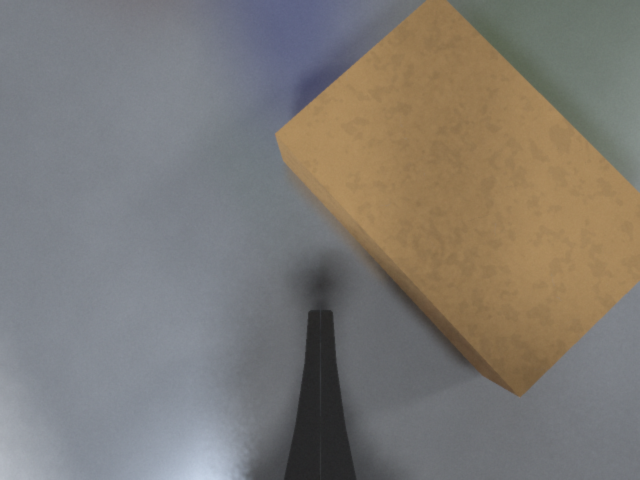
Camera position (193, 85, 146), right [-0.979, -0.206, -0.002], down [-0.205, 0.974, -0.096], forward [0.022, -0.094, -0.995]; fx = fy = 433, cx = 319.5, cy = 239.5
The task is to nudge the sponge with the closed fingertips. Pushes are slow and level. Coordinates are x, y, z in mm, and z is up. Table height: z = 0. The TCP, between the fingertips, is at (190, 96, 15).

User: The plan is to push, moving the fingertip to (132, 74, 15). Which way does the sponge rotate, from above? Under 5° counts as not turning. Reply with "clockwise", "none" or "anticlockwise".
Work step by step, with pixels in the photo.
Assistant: The push goes from (320, 320) to (525, 288).
In the photo, it goes mostly right.
The center of mass is at (460, 194).
The push's line passes below the center of mass.
Pushing right, below the center of mass, turns it counterclockwise.
Answer: anticlockwise
